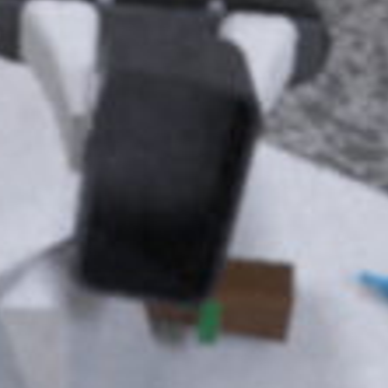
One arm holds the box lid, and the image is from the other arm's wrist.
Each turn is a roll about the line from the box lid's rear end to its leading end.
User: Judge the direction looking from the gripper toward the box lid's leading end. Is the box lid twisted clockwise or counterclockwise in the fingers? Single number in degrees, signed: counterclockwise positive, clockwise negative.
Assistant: +5
